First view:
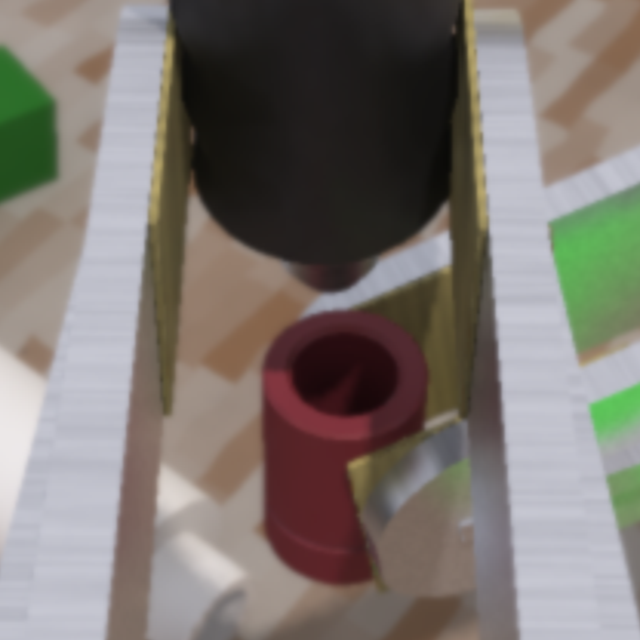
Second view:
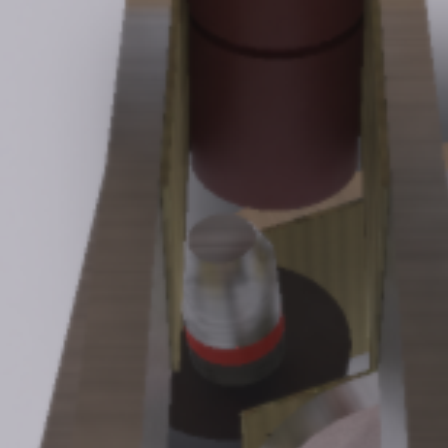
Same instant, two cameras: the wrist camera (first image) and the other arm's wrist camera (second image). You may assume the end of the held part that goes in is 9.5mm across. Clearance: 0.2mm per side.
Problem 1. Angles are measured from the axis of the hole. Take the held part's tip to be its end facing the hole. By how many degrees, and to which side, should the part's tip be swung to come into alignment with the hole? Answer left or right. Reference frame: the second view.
6 degrees, right
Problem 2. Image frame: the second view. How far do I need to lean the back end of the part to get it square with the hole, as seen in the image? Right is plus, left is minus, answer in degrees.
-6°
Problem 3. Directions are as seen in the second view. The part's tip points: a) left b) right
a
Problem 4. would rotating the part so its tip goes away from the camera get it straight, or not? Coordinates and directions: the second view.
yes
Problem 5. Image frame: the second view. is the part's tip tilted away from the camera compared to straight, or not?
no
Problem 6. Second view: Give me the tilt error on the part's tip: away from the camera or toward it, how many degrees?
Toward the camera, 5°
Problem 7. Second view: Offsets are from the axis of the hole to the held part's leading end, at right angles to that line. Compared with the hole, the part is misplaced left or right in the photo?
Left
